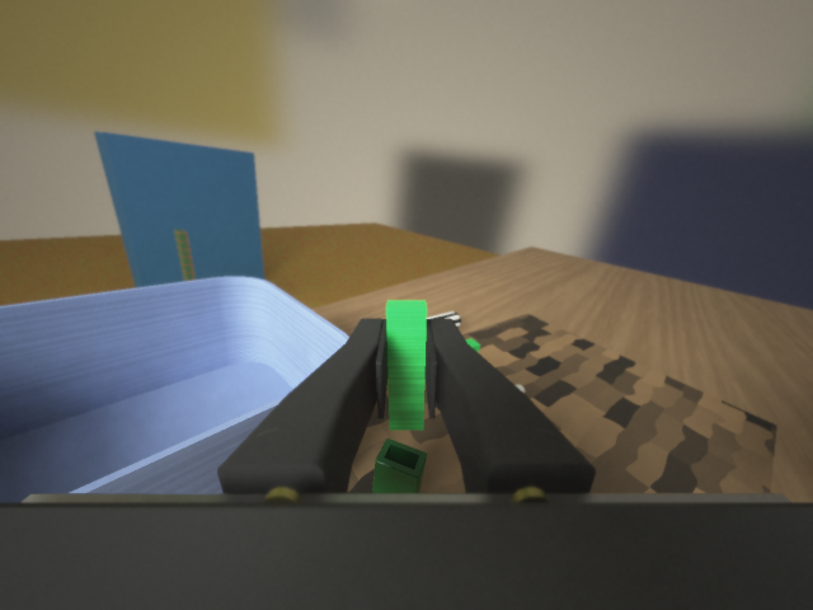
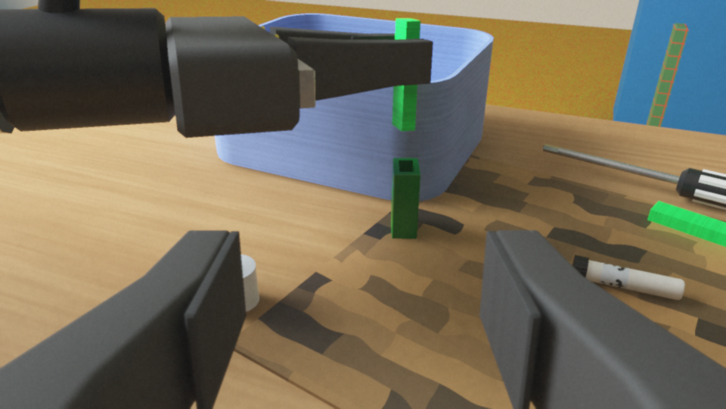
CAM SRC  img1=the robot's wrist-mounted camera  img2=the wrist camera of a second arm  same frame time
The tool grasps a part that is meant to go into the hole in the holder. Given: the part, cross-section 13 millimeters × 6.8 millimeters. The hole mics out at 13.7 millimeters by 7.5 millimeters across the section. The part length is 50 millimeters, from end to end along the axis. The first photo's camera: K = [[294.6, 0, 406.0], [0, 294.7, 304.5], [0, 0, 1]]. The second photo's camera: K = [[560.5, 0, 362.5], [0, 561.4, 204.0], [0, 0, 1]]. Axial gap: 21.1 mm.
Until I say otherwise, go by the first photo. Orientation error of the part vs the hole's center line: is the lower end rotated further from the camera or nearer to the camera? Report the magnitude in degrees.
Nearer, 2.1°
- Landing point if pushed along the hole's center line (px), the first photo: (400, 461)
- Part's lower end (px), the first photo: (406, 423)

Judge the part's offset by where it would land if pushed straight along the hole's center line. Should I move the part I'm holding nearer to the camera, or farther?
I should move it farther.
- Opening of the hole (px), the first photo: (402, 456)
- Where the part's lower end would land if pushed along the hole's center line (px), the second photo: (401, 166)

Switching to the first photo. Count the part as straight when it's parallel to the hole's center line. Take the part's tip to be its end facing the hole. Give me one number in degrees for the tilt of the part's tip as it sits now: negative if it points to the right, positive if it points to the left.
-6.8°

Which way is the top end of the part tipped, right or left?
It's tipped left.
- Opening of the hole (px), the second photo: (406, 165)
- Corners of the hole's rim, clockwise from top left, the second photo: (398, 160), (413, 160), (414, 172), (399, 171)
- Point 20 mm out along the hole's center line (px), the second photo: (408, 129)
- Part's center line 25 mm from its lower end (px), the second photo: (405, 75)

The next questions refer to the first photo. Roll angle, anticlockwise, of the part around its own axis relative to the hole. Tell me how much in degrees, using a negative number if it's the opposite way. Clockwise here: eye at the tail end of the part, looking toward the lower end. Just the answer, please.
+19.3

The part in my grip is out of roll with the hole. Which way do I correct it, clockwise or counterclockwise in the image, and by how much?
Clockwise, by 19.3°.
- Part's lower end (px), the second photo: (403, 127)
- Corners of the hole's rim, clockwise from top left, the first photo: (390, 444), (419, 455), (414, 469), (383, 457)
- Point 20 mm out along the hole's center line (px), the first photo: (407, 421)
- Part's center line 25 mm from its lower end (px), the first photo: (406, 368)
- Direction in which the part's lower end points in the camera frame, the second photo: [-0.01, 0.92, 0.39]
